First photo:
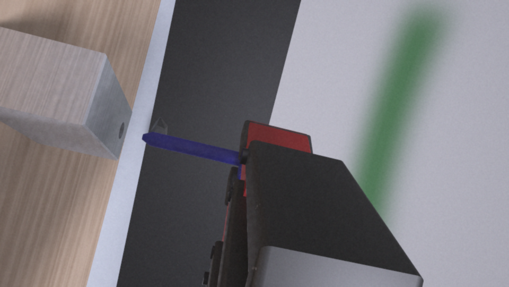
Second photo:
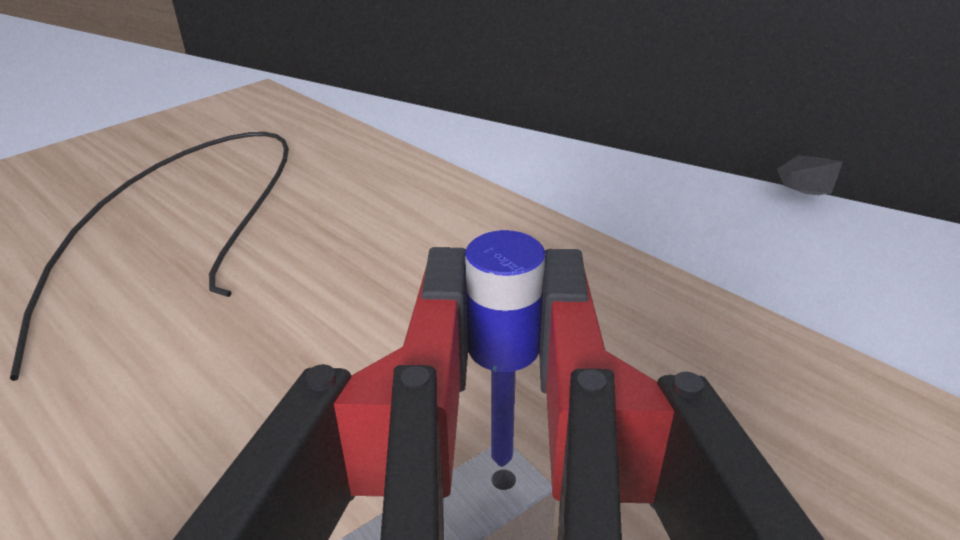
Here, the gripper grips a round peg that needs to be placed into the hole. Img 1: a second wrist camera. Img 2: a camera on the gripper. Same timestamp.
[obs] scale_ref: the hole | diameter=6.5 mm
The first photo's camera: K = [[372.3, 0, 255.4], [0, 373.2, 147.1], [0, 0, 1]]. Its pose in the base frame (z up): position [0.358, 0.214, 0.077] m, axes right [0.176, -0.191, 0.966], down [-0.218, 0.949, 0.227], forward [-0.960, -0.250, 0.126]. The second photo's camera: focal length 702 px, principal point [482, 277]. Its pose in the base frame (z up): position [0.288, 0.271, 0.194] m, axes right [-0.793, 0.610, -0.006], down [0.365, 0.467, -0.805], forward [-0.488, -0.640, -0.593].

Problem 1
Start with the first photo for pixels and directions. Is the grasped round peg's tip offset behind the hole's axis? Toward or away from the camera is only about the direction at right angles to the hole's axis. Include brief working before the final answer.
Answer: The first photo: tip at [142, 136], hole at [121, 130]
The second photo: tip at [501, 463], hole at [503, 479]
Let g be the gap along the axis, d the offset away from the first photo's camera, and s the offset downward in the first photo
s ≈ 0.5 mm
In the first photo it looks 7.8 mm out along the axis: 0.98 g + 0.22 d = 7.8
In the second photo it looks -0.5 mm across the axis (right is positive): 0.61 d + 0.79 s = -0.5
Solving: g = 8.3 mm, d = -1.5 mm
Final answer: no
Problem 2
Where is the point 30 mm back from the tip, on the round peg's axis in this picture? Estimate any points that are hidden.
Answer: [220, 154]
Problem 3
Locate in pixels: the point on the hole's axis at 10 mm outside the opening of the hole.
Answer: [148, 136]
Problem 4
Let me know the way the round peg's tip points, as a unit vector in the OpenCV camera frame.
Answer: [-0.97, -0.23, -0.13]
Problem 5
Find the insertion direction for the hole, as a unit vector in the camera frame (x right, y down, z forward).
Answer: [-0.97, -0.23, -0.13]
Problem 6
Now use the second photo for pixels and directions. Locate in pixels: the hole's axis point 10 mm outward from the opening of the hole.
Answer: [504, 454]
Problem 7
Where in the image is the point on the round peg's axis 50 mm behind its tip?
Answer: [504, 308]
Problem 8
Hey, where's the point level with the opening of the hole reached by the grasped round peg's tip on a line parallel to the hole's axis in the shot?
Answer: [501, 484]
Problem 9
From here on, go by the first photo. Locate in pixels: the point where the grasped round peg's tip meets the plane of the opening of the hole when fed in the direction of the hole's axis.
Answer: [120, 131]
